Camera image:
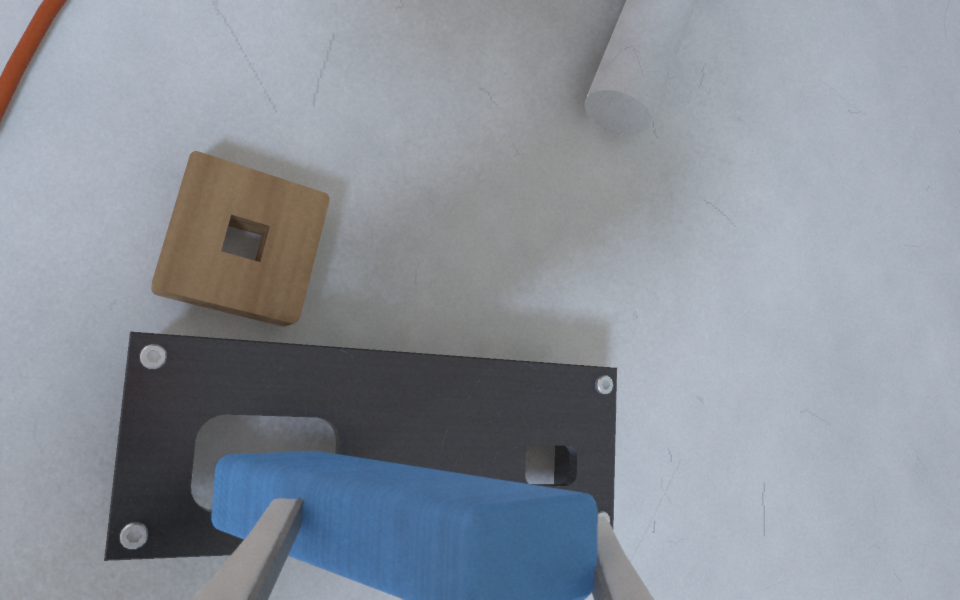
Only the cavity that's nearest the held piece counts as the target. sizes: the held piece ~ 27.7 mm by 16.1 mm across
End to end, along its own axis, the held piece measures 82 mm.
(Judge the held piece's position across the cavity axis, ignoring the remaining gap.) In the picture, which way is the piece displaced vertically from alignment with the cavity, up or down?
Down
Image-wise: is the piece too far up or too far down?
Too far down
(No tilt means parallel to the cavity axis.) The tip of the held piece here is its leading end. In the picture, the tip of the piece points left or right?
left
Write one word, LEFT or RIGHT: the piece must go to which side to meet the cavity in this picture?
RIGHT
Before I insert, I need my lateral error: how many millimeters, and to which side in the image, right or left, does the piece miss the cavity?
1.3 mm, left
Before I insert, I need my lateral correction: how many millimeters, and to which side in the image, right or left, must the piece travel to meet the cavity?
1.3 mm, right
